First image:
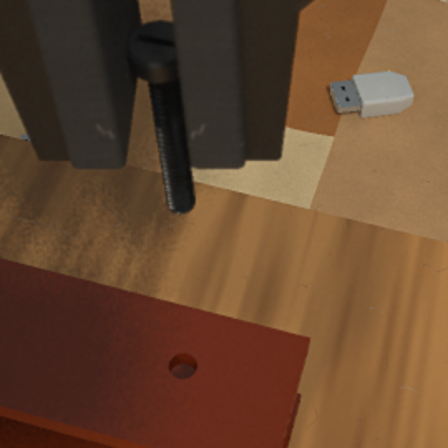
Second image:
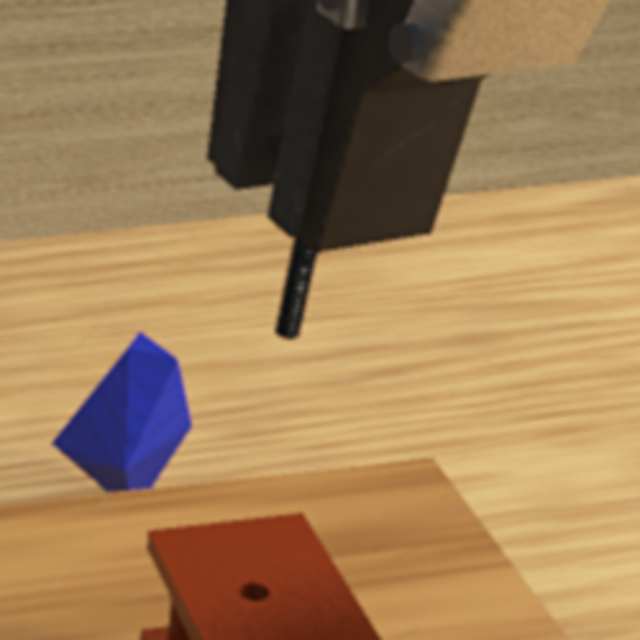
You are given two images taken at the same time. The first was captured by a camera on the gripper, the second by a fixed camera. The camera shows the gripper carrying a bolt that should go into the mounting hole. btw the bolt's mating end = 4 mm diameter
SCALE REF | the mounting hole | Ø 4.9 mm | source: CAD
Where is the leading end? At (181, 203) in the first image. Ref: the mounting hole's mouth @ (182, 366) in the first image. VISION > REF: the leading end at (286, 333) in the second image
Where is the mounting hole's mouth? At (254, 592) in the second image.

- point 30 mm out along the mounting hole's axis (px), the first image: (182, 262)
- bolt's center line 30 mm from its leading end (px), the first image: (159, 50)
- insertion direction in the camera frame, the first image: [-0.08, 0.69, 0.72]
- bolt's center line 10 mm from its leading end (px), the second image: (299, 272)
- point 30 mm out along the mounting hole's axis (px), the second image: (272, 425)
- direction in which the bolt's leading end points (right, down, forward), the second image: [-0.12, 0.80, 0.59]
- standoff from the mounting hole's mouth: 45.1 mm
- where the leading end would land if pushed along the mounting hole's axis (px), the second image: (258, 590)
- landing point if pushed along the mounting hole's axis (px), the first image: (182, 370)
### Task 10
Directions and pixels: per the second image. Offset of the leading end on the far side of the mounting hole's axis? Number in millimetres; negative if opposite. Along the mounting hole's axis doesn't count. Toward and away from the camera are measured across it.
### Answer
0.5
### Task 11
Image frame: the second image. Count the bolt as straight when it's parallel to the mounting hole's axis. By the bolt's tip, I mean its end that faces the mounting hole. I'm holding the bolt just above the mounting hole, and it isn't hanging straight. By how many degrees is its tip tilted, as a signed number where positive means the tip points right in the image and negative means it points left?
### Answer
-5.0°
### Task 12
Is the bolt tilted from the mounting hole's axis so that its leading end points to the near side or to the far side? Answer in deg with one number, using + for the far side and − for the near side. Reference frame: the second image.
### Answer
1.7
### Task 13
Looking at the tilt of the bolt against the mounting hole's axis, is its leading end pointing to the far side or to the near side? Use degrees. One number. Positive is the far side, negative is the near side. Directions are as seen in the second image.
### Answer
1.7
